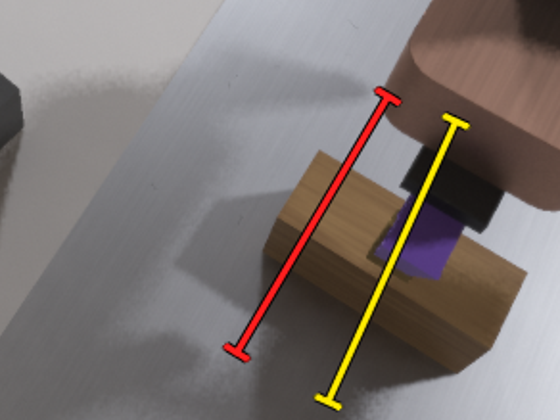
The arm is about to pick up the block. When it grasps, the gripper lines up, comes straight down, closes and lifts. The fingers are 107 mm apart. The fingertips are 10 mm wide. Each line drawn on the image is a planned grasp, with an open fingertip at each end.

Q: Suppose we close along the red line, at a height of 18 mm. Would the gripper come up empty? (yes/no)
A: no
